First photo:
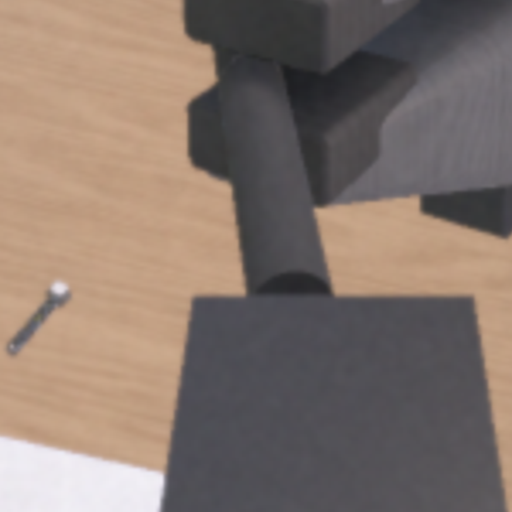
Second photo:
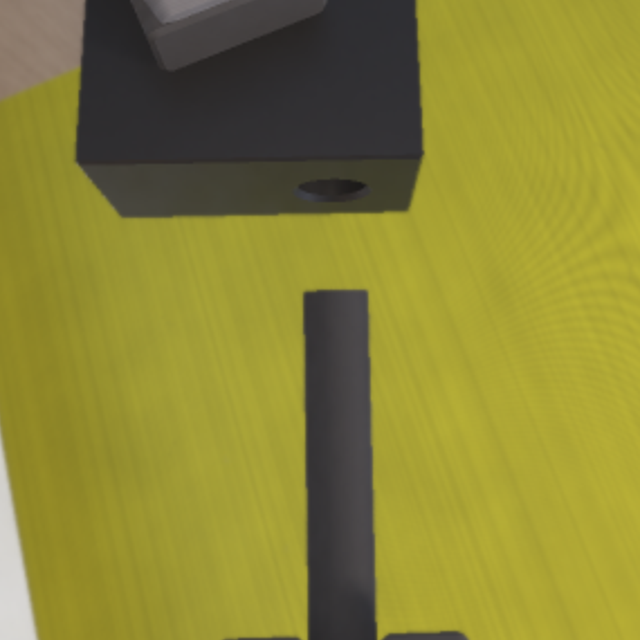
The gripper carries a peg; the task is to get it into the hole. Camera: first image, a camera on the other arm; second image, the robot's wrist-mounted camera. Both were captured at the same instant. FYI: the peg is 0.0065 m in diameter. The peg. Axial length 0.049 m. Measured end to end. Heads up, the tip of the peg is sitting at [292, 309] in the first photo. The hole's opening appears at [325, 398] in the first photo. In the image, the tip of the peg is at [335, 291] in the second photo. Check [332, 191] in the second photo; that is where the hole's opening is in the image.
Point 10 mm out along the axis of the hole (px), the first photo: [326, 308]
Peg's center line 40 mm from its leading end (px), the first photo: [247, 69]
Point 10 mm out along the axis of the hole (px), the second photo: [334, 289]
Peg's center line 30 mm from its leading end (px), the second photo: [342, 608]
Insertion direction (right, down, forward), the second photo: [-0.03, -0.96, 0.29]
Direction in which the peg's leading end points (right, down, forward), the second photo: [-0.02, -0.99, 0.16]
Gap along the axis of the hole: 9.7 mm
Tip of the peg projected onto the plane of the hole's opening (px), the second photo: [333, 198]
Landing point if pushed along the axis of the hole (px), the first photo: [288, 396]
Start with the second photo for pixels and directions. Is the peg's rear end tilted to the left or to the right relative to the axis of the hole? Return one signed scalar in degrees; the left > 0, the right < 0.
0.0
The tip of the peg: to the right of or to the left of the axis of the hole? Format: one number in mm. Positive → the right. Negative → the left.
0.2
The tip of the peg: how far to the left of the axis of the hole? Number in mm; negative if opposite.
-0.2
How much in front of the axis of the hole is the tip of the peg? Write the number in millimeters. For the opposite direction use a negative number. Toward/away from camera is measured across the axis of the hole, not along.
-2.5
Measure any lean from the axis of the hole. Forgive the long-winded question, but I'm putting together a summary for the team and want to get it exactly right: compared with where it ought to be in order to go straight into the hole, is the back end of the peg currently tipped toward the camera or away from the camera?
Away
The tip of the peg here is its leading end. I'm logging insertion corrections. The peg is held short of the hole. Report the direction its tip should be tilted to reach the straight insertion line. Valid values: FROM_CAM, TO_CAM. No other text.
FROM_CAM
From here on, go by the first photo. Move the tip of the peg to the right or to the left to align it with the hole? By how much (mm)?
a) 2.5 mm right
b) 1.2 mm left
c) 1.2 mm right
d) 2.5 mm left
a
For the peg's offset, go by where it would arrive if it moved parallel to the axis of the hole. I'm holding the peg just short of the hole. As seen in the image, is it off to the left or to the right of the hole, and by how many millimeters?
To the left, 2.5 mm
